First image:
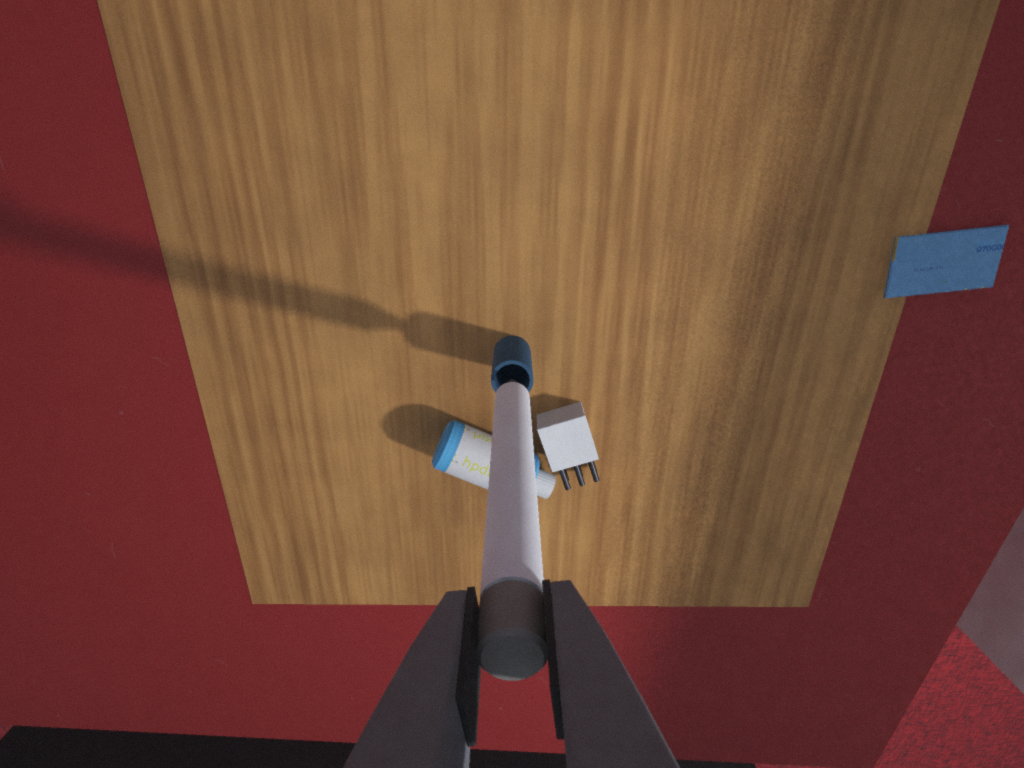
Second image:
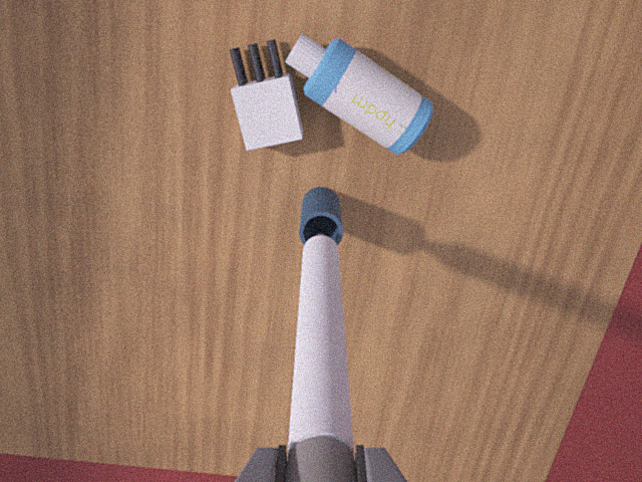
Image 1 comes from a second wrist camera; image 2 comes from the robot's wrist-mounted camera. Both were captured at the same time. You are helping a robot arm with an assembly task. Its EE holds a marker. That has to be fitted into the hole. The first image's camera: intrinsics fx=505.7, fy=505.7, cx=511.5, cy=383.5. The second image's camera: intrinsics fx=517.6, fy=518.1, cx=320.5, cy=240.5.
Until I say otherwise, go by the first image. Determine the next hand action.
It's lined up and straight, so guide it straight in.
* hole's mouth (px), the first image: [512, 380]
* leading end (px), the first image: [512, 379]
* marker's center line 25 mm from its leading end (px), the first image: [512, 403]
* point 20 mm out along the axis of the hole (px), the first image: [512, 399]
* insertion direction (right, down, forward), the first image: [0.00, -0.39, 0.92]
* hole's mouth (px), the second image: [321, 232]
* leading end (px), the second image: [320, 233]
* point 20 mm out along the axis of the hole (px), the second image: [321, 251]
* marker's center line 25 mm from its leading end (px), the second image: [320, 258]
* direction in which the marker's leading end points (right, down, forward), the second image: [0.00, -0.39, 0.92]
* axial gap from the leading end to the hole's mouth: 0.2 mm
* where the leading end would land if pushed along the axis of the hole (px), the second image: [320, 233]
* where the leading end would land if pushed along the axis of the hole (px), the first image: [512, 379]
